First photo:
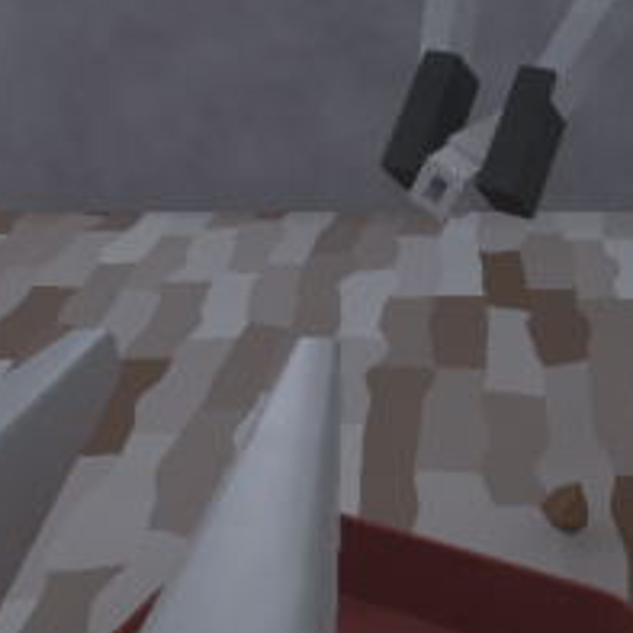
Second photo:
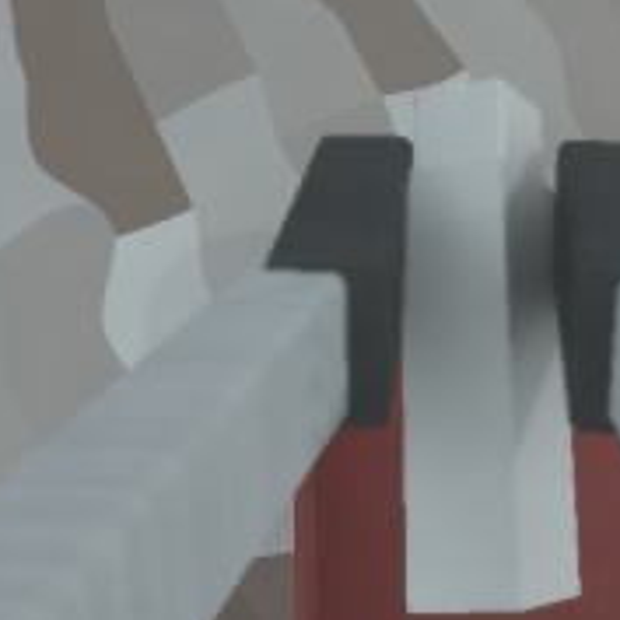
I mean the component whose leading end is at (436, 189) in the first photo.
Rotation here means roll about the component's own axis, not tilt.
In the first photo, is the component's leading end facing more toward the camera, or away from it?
Toward
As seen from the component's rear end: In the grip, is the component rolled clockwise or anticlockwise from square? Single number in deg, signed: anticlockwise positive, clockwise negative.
24
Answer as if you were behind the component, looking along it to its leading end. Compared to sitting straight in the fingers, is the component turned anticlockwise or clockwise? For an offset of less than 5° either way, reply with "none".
Anticlockwise
